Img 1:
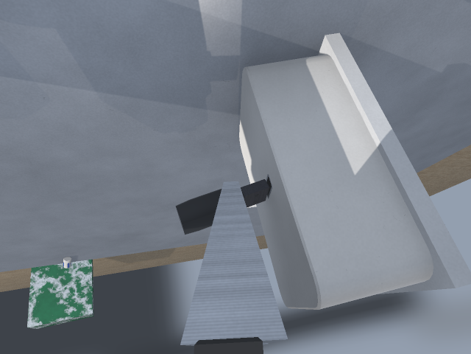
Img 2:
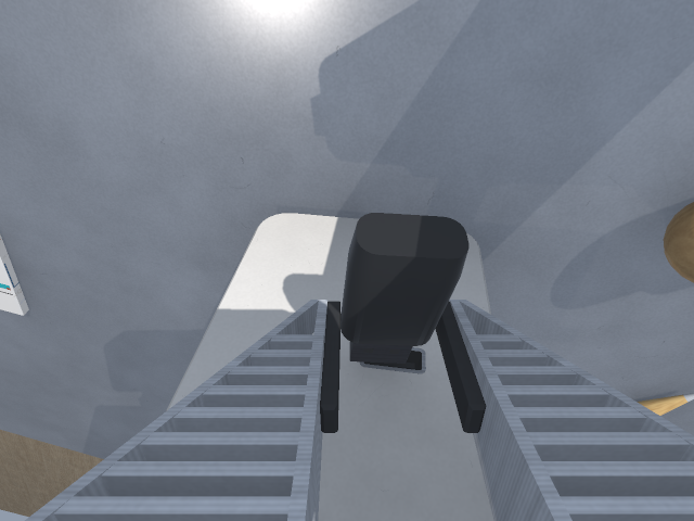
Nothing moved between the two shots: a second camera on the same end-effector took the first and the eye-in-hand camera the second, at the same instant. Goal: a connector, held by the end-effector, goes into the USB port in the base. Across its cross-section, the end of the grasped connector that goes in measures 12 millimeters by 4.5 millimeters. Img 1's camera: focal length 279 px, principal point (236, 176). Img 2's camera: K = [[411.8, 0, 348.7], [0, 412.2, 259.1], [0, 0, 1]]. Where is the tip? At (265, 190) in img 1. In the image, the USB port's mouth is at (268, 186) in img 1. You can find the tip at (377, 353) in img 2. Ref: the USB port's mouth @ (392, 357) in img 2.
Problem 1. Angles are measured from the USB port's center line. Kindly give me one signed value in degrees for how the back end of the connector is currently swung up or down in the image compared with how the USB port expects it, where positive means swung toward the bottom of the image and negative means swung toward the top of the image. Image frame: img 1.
+7°
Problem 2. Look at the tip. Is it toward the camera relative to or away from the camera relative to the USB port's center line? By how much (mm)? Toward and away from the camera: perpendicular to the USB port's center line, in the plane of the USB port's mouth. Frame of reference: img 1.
Away, 3 mm
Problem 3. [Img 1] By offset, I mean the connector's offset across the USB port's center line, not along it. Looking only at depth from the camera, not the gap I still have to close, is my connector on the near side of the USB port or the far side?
It's on the far side.
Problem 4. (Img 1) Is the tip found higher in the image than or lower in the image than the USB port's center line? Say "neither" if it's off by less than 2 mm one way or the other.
neither
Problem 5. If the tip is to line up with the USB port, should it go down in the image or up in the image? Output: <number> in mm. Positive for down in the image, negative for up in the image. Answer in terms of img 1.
-1
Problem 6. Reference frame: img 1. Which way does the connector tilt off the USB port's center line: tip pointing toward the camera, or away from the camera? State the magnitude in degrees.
Away, 8°
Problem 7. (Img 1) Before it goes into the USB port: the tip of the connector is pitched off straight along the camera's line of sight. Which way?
Away from the lens
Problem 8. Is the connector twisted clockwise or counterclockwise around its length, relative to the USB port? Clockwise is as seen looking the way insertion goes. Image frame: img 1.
Counterclockwise
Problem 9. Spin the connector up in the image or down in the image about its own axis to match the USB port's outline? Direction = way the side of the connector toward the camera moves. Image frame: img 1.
Down
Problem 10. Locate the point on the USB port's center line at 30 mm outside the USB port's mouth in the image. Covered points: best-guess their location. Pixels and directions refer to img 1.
(198, 201)
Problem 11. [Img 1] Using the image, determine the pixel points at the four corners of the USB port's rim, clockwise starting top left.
(268, 175), (271, 186), (268, 197), (265, 187)
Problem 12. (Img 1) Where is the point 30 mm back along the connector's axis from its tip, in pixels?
(199, 213)
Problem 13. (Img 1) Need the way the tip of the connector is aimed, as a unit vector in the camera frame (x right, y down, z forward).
[0.92, -0.31, 0.25]
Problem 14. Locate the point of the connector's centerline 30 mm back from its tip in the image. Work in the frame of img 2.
(402, 269)
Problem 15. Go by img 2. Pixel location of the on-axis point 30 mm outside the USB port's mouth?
(408, 251)
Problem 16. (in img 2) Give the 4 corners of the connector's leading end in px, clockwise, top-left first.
(349, 342), (404, 344), (405, 364), (349, 361)
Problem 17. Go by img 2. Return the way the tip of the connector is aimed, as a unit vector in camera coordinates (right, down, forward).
[-0.08, 0.62, 0.78]
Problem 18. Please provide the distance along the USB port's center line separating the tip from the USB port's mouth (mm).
1 mm
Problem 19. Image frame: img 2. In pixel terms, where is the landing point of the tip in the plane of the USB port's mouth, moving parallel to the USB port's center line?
(377, 355)
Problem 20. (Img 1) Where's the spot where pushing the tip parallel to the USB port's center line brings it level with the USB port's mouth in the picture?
(267, 189)
